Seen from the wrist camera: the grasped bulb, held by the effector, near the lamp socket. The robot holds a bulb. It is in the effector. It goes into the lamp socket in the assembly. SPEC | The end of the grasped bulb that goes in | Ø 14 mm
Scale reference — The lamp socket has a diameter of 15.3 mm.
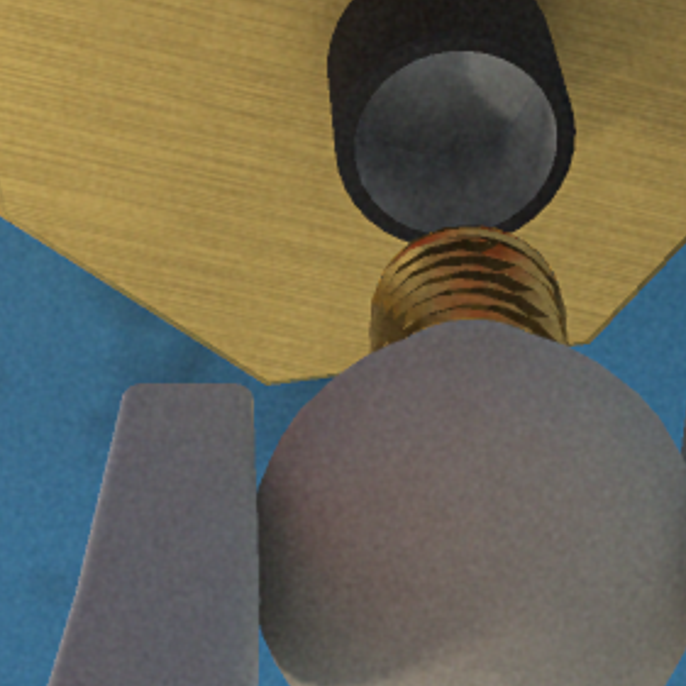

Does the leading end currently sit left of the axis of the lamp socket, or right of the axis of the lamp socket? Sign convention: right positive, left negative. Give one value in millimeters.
-1.3

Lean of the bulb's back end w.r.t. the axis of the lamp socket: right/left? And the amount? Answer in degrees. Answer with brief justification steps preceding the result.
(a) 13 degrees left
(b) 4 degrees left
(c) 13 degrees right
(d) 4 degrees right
Leading end at (467, 306)
30 mm back along its center line: (474, 548)
If it were straight, that would be at (510, 549)
The difference has a component of 35.3 px left
At about 16.41 px/mm, that's 35.3 / 16.41 = 2.2 mm
Its back end leans asin(2.2 / 30) = 4° that way, so its leading end points right
Final answer: b

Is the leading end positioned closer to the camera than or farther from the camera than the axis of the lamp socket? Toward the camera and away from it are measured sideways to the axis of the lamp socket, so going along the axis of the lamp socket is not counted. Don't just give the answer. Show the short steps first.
Leading end at (467, 306), lamp socket at (455, 145)
Gap along the axis ≈ 15.5 mm
Pushed straight in, it lands at (449, 206)
Its miss has a component of 59.0 px farther from the camera
Scale that way ≈ 11.74 px/mm
Offset = 59.0 / 11.74 = 5.0 mm
Final answer: Farther
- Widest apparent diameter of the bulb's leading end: 188 px
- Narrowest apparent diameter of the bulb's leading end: 162 px
